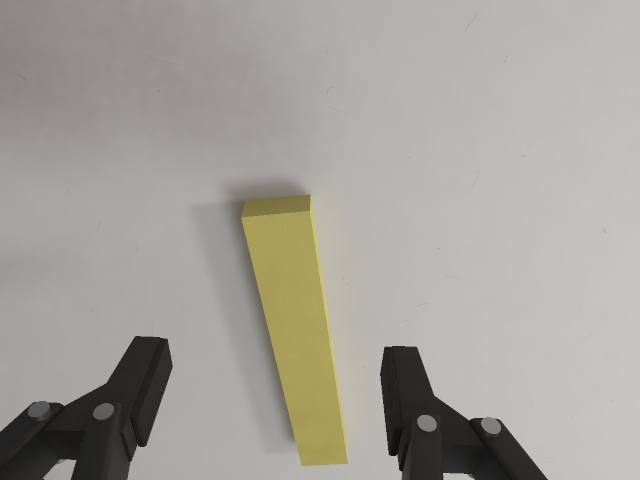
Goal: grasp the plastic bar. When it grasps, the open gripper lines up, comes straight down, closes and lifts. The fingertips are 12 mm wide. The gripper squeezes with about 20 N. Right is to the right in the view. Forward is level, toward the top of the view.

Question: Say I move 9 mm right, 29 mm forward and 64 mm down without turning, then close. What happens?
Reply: The fingers miss it, and close on air.

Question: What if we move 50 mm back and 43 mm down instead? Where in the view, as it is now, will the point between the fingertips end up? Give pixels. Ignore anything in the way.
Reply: [291, 360]

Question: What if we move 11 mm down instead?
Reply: [279, 329]
